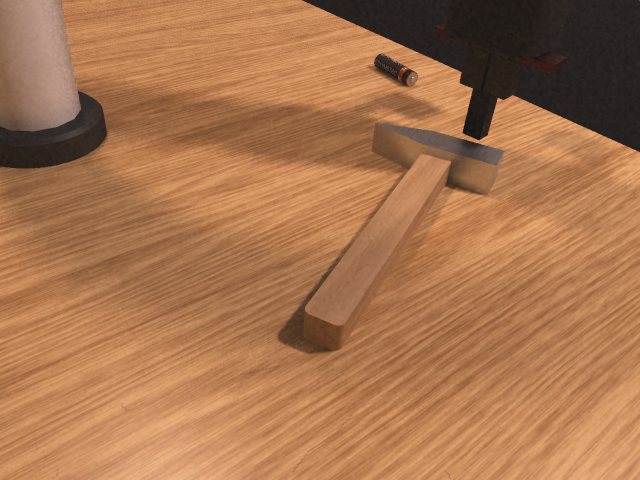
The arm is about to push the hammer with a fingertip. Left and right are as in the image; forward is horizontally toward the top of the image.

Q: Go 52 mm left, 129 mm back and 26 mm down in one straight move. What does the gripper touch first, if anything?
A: The hammer
